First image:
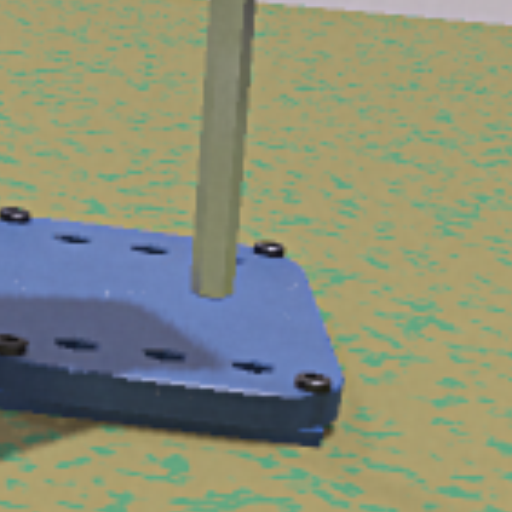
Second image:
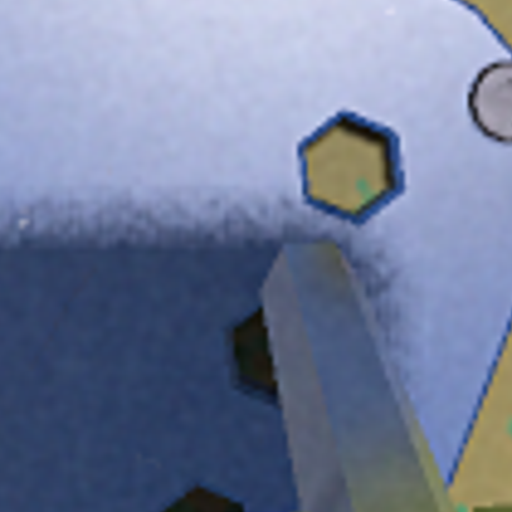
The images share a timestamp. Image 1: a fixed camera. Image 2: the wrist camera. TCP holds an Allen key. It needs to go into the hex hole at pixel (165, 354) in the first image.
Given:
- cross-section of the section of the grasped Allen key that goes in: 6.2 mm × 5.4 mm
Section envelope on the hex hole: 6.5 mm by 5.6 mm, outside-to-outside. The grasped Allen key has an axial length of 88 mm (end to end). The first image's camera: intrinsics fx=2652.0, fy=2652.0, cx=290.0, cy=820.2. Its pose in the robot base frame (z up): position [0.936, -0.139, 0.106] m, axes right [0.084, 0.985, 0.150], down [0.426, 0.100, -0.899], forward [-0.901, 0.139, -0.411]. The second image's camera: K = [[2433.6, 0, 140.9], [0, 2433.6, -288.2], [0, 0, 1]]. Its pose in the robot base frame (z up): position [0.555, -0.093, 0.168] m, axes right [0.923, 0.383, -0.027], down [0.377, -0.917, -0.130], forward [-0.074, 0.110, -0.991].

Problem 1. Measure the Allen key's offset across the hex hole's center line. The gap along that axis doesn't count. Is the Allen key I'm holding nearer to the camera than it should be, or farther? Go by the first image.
It's farther than it should be.
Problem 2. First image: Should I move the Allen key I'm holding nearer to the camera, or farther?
I should move it nearer.
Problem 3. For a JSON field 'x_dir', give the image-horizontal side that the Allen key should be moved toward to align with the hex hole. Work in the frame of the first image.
left
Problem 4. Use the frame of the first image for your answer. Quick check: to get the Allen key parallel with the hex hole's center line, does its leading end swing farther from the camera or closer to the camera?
closer
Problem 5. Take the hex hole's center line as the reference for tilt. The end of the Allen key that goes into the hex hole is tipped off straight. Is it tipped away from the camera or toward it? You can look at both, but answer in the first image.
away
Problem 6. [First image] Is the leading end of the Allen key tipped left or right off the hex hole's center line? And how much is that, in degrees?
right, 4°
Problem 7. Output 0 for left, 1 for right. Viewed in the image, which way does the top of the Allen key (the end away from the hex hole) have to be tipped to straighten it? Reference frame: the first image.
1
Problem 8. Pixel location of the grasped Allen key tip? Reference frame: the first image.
[211, 294]
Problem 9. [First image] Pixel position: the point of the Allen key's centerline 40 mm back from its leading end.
[232, 2]
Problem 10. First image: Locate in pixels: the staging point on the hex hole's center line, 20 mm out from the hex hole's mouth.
[184, 214]
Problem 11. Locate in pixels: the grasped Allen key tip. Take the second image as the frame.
[311, 286]
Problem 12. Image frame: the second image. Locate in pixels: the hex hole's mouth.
[278, 351]
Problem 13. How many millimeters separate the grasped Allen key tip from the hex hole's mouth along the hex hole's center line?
9.4 mm
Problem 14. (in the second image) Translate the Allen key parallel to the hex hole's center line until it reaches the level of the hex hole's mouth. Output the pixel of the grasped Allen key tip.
[305, 271]
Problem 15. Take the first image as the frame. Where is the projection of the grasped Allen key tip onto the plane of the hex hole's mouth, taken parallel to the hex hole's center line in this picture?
[202, 359]
